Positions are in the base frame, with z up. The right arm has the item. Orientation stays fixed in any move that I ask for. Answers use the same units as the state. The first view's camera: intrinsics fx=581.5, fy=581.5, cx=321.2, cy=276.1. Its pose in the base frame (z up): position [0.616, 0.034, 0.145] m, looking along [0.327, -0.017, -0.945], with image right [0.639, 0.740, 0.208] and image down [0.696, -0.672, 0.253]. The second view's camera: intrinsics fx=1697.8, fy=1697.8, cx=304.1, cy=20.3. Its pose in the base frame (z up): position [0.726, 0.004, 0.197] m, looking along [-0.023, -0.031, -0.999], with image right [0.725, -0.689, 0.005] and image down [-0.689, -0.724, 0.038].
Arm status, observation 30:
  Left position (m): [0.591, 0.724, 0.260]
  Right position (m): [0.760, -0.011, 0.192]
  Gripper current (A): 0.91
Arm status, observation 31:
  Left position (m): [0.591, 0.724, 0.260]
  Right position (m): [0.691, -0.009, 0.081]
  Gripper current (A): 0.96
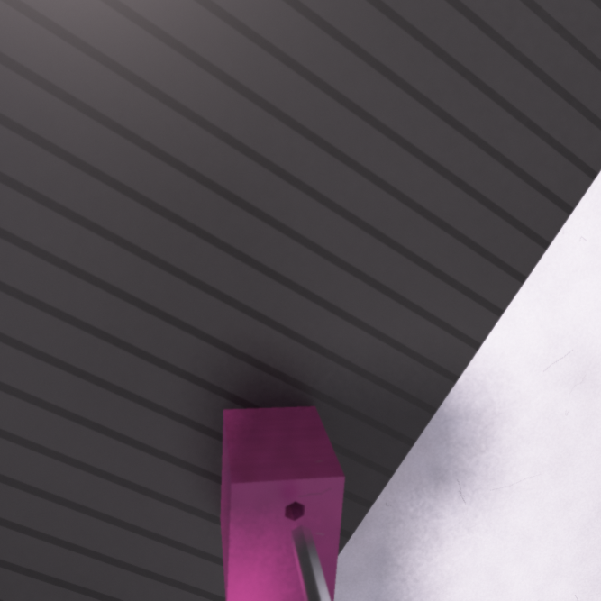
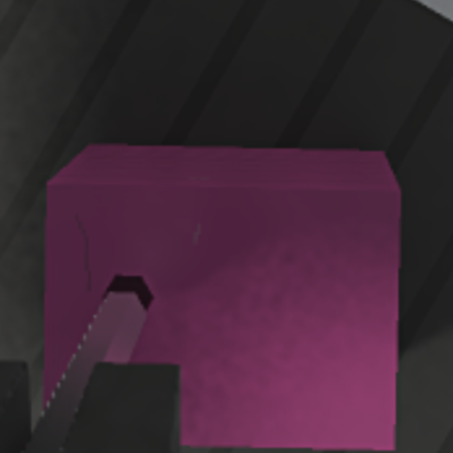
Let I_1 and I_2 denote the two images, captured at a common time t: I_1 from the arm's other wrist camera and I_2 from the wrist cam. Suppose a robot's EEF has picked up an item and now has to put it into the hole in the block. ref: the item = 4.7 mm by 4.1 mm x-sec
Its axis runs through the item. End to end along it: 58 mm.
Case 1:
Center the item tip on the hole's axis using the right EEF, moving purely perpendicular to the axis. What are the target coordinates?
[0.691, -0.009, 0.081]
